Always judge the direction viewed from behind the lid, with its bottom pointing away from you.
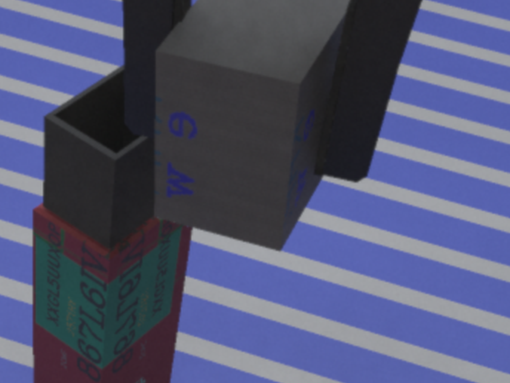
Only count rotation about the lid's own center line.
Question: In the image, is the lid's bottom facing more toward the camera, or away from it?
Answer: away
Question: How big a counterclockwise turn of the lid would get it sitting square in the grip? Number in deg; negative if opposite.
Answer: 7.4
